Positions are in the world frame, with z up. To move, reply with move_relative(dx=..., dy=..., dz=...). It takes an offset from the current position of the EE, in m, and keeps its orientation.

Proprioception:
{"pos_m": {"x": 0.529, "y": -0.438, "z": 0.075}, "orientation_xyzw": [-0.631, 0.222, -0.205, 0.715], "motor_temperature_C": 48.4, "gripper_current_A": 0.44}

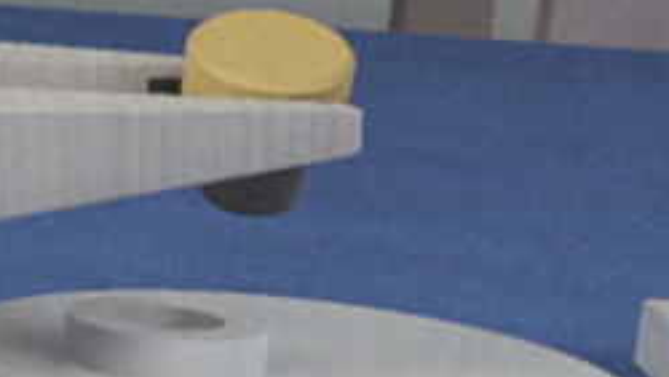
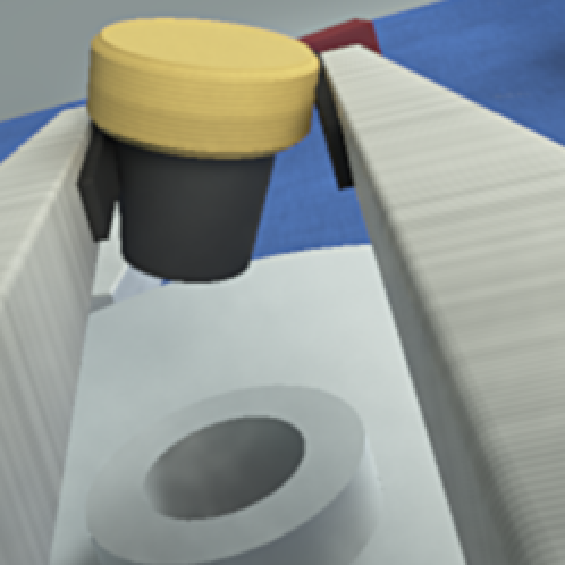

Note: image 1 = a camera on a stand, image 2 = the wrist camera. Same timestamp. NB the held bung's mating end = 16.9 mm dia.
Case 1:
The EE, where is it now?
{"x": 0.529, "y": -0.438, "z": 0.075}
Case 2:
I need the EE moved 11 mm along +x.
move_relative(dx=0.011, dy=0.000, dz=0.000)
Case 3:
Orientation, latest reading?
[-0.631, 0.222, -0.205, 0.715]
